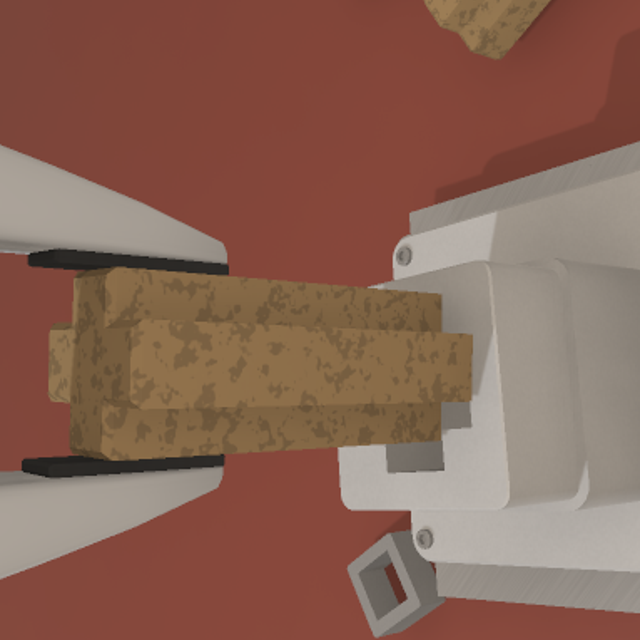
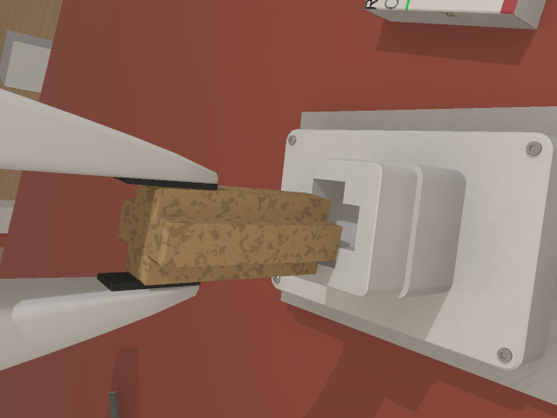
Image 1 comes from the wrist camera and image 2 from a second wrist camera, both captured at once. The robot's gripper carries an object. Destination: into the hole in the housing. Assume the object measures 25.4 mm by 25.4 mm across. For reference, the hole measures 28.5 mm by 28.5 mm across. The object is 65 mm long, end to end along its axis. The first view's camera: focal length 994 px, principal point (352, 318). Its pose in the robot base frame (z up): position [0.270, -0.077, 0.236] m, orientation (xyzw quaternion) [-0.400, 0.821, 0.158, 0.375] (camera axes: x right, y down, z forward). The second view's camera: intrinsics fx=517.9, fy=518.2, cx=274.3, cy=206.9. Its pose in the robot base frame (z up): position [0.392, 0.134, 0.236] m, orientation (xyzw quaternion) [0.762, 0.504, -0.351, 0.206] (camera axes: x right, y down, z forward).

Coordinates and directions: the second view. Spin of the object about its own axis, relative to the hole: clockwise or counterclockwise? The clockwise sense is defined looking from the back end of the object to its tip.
Clockwise
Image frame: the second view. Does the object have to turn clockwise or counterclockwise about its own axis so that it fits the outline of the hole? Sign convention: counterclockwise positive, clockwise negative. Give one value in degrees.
6.9
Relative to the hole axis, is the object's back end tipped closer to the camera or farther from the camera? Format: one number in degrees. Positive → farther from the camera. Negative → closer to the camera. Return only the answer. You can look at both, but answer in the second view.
0.0
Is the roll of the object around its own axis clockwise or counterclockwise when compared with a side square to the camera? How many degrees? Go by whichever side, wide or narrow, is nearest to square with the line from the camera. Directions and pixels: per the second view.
Clockwise, 15.5°
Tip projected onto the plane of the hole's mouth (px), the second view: (314, 233)
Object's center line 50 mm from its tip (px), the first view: (182, 364)
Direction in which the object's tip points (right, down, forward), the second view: [0.74, 0.04, 0.67]
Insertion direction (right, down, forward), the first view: [0.74, 0.04, 0.67]
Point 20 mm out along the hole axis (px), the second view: (280, 220)
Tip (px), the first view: (422, 366)
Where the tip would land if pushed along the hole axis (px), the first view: (422, 366)
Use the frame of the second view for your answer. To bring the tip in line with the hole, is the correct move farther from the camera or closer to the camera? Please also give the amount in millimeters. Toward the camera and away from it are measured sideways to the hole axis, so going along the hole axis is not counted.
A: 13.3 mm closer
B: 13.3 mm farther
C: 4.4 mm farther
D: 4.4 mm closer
D
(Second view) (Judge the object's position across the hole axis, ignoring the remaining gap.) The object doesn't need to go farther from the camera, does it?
No, it doesn't.
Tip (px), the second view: (314, 233)
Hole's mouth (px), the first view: (409, 392)
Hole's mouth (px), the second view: (323, 222)
